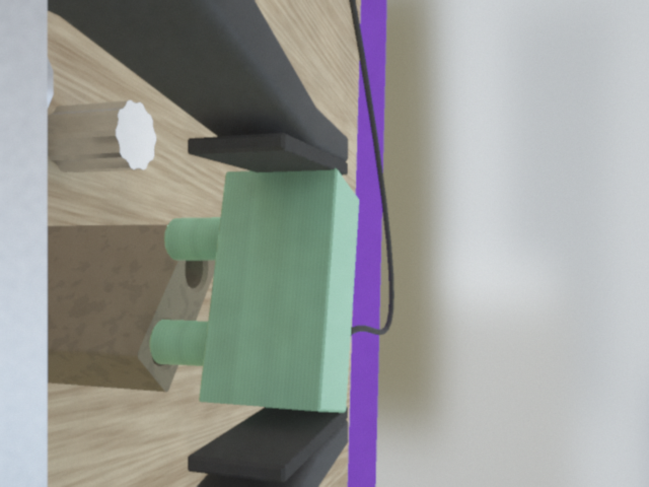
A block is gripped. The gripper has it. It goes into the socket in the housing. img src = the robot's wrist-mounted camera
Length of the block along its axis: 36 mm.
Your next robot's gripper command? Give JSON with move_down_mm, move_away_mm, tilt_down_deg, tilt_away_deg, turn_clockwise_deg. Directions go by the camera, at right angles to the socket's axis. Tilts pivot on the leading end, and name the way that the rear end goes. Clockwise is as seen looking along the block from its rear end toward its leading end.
{"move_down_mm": 3.1, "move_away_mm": 14.4, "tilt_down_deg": 0, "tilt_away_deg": 0, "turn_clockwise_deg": 26}
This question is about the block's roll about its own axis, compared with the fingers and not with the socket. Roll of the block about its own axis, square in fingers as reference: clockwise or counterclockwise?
clockwise
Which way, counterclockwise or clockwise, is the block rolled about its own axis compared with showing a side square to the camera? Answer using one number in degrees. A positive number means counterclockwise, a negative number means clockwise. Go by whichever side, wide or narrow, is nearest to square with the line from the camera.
-10
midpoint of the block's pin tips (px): (167, 289)
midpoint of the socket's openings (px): (182, 304)
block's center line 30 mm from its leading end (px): (309, 292)
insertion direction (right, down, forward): [-0.96, 0.00, 0.29]
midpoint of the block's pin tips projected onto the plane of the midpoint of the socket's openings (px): (146, 288)
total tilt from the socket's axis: 0°
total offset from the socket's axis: 14.7 mm
